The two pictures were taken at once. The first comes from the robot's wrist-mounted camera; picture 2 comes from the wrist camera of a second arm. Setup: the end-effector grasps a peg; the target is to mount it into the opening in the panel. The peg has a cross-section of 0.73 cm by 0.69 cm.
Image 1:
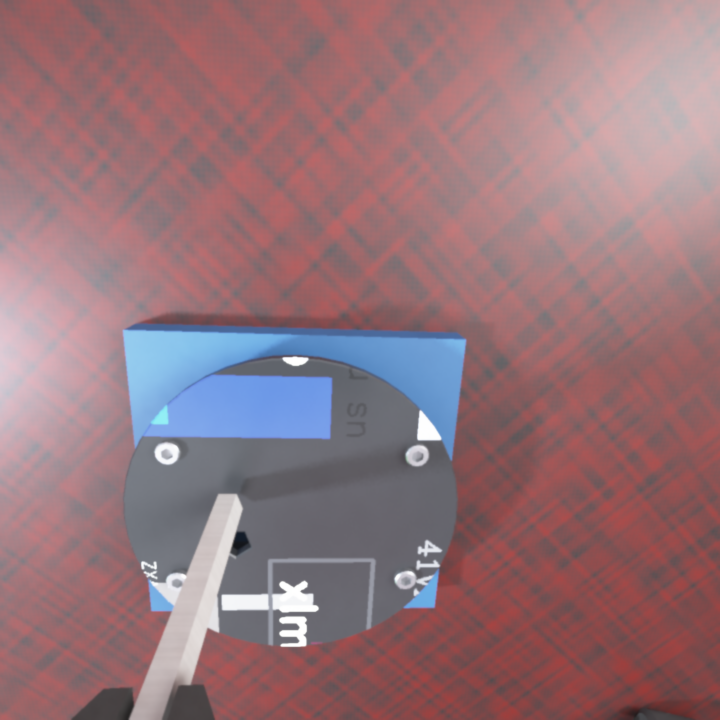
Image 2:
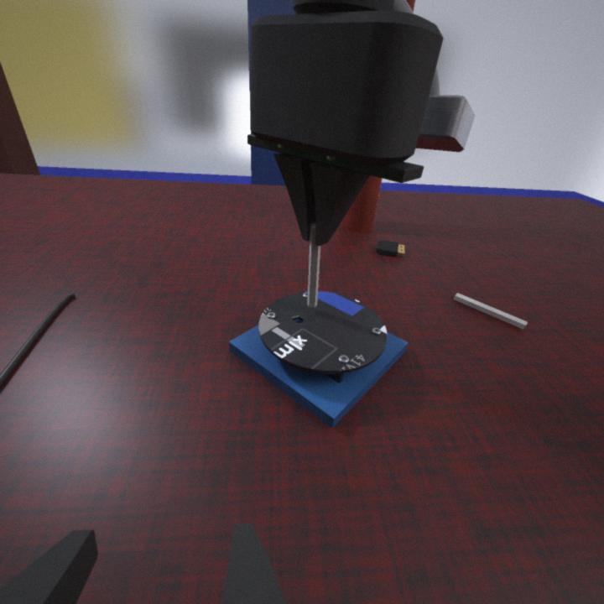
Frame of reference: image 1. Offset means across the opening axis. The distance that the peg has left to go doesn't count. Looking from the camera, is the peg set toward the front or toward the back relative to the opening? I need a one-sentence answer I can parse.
It is set toward the front.
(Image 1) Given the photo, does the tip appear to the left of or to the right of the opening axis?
left
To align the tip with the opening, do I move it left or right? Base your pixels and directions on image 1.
right
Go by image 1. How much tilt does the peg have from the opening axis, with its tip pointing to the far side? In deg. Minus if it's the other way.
-2
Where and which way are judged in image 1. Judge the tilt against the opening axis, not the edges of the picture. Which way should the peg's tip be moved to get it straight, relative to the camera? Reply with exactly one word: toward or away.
away
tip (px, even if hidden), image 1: (228, 503)
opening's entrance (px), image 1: (235, 543)
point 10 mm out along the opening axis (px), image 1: (228, 569)
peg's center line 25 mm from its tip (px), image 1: (202, 576)
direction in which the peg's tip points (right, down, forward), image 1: [-0.04, -0.33, 0.94]
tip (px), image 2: (312, 305)
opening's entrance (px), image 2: (298, 319)
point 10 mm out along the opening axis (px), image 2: (298, 307)
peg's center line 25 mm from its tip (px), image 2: (313, 276)
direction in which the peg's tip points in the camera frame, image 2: [-0.02, 0.83, 0.56]
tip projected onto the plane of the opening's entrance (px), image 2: (311, 310)
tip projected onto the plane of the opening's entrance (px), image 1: (231, 493)
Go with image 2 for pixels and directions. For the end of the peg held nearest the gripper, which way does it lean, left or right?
left
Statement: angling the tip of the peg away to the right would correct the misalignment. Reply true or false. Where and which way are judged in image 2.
false
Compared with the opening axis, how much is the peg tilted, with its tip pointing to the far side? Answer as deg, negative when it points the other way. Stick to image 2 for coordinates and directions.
1
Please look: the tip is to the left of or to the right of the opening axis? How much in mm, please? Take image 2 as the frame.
9 mm right
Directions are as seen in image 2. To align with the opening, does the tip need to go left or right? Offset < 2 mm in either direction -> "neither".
left
